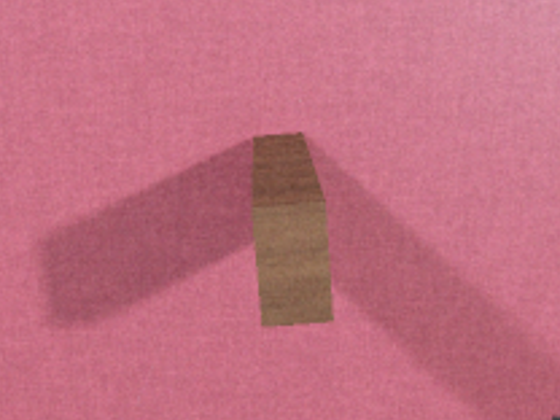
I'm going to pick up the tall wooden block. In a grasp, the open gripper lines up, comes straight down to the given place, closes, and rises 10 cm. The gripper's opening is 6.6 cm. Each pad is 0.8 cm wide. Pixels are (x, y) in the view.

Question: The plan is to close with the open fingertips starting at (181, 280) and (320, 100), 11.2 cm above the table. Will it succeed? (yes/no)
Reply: no
